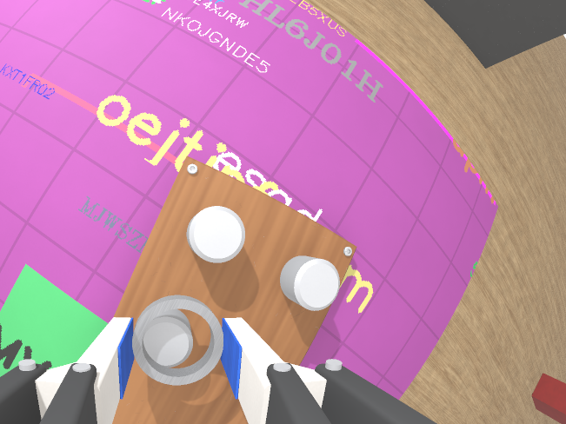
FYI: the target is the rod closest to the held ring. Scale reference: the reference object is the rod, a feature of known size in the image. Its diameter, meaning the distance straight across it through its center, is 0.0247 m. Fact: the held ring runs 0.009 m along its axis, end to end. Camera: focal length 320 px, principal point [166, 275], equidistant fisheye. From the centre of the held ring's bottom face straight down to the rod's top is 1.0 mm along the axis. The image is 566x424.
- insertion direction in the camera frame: [0.01, -0.13, 0.99]
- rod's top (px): [165, 344]
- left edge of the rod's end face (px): [142, 344]
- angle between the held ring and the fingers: 2.5°
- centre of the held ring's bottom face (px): [177, 337]
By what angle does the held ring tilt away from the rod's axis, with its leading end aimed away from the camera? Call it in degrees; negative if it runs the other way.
+0.5
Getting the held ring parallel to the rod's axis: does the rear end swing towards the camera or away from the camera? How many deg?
away, 0.5°
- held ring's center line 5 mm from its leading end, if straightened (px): [177, 341]
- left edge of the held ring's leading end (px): [133, 337]
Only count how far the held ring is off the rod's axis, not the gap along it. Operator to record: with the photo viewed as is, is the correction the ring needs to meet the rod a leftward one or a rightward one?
Leftward
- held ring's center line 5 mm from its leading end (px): [177, 340]
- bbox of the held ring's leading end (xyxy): [133, 295, 219, 376]
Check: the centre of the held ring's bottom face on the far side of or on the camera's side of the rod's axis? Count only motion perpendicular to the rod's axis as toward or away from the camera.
camera's side
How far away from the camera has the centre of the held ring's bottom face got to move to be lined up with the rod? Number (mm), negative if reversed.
+3.7
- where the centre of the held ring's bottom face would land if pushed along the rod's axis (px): [177, 336]
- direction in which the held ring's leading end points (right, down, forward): [-0.03, -0.12, 0.99]
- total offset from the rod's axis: 6.2 mm
